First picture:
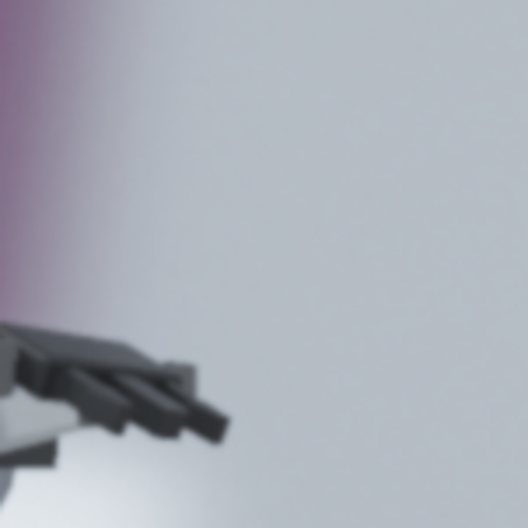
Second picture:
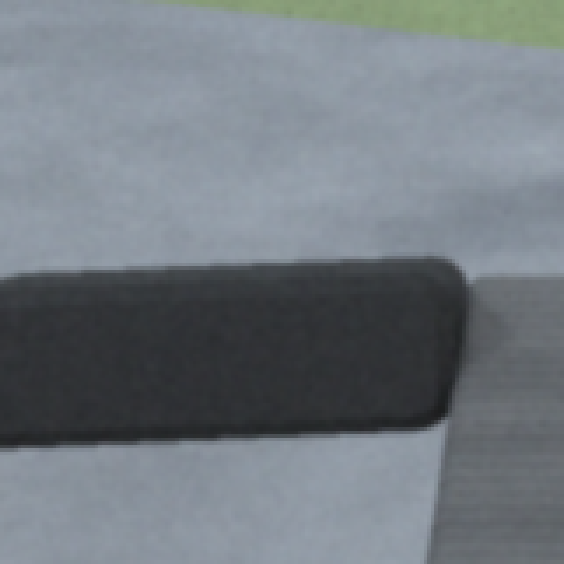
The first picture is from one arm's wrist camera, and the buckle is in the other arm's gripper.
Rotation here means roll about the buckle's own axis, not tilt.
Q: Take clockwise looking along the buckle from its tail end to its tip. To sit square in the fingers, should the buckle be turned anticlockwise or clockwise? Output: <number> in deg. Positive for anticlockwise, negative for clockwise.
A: -2
